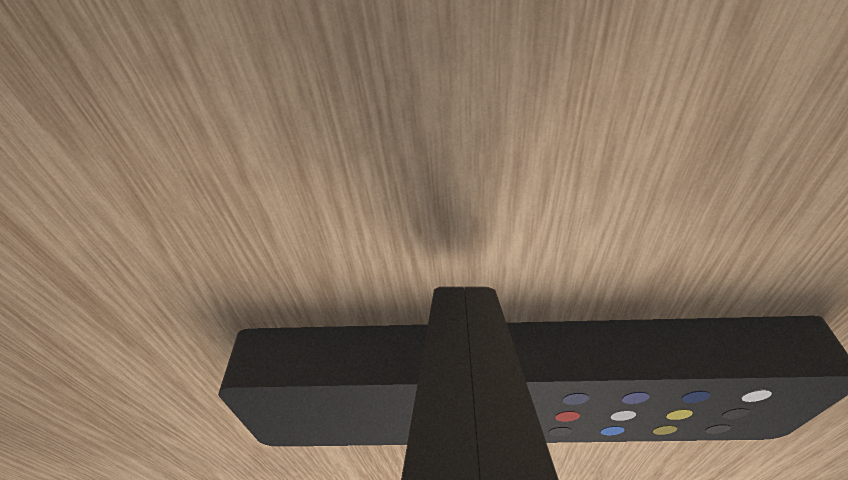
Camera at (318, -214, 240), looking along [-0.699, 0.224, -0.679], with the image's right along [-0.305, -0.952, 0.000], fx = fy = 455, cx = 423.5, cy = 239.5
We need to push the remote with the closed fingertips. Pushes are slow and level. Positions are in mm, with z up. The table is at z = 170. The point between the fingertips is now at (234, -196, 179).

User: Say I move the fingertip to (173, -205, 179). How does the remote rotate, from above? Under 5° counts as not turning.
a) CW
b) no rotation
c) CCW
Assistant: b
